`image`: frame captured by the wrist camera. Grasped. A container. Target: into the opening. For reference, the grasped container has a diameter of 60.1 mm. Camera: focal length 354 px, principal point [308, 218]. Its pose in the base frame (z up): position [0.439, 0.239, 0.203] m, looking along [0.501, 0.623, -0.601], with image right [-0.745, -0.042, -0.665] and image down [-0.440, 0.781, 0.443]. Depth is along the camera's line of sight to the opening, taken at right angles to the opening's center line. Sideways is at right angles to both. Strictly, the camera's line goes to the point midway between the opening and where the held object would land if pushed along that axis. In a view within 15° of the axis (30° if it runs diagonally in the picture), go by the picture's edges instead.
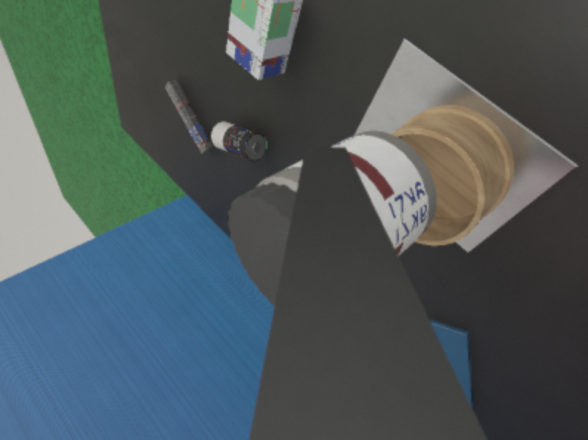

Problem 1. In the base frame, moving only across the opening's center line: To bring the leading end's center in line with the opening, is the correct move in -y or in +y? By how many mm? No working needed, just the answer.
+y, 6.6 mm
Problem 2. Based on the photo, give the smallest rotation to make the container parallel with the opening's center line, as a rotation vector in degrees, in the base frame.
[1, -2, 0]
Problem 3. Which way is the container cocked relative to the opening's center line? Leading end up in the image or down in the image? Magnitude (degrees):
down, 1°
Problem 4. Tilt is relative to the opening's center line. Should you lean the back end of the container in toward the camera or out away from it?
toward
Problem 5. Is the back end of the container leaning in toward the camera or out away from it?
away
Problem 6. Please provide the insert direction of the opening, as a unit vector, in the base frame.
[0.00, 0.00, -1.00]
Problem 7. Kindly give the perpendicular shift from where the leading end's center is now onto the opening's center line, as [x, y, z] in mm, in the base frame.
[-10.4, 6.6, 0.0]
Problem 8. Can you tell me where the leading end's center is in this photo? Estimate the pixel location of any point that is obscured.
[383, 187]
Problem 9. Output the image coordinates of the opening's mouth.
[417, 190]
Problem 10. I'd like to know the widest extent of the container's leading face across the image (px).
111 px
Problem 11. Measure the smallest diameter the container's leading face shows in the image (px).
83 px
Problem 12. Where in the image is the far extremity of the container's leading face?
[355, 211]
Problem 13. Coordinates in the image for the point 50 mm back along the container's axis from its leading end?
[315, 232]
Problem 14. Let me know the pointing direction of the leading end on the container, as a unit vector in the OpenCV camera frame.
[0.70, -0.44, 0.57]
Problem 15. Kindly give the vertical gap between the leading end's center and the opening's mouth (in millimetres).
20.3 mm
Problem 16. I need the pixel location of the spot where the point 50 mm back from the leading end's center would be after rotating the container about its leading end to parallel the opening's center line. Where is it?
[319, 233]
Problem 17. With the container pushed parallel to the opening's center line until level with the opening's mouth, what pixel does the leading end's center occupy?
[403, 173]
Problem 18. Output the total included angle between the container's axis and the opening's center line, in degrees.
3°
